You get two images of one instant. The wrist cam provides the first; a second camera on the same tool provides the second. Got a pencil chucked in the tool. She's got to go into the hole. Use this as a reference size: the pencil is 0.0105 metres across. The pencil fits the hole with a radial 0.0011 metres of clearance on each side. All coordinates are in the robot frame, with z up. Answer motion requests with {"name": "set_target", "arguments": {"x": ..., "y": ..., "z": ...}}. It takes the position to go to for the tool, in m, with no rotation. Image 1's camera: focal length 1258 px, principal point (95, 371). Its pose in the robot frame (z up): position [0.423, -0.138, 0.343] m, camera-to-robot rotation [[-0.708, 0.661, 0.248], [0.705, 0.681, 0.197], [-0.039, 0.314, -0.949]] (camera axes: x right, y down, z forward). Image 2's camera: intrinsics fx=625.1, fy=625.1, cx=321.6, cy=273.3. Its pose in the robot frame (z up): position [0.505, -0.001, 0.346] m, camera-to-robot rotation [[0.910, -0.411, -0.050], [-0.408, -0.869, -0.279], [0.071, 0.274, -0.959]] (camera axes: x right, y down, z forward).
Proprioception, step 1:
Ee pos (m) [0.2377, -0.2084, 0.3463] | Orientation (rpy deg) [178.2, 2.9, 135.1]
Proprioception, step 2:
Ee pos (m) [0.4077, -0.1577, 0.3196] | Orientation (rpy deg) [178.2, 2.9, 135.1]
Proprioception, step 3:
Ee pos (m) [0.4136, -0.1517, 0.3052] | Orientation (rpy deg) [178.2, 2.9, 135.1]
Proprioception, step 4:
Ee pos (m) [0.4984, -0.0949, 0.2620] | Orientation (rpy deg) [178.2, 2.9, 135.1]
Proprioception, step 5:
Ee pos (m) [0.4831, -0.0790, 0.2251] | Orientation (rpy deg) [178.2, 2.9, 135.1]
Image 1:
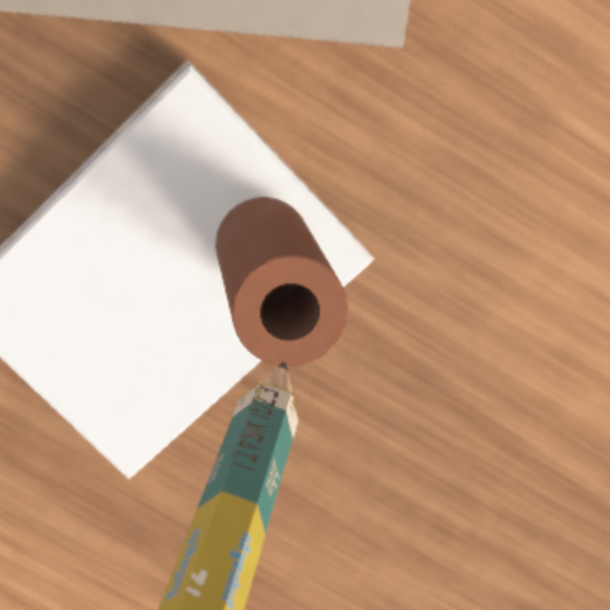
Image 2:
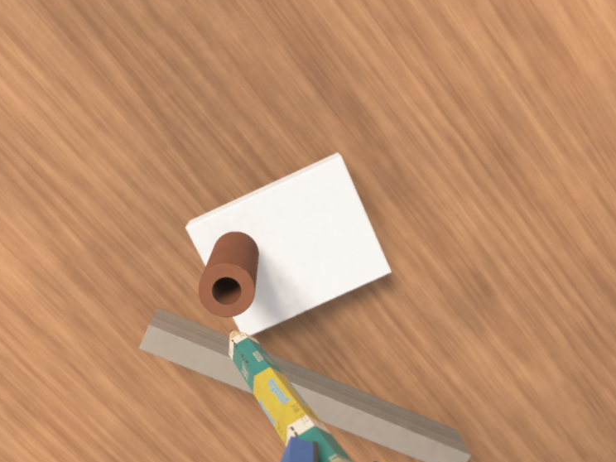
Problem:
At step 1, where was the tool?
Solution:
[0.2377, -0.2084, 0.3463]
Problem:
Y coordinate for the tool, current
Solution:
-0.0790
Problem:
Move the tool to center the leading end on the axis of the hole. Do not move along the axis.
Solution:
{"name": "set_target", "arguments": {"x": 0.4802, "y": -0.0742, "z": 0.2251}}
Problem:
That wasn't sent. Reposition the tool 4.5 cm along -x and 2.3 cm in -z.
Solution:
{"name": "set_target", "arguments": {"x": 0.4381, "y": -0.0790, "z": 0.2021}}
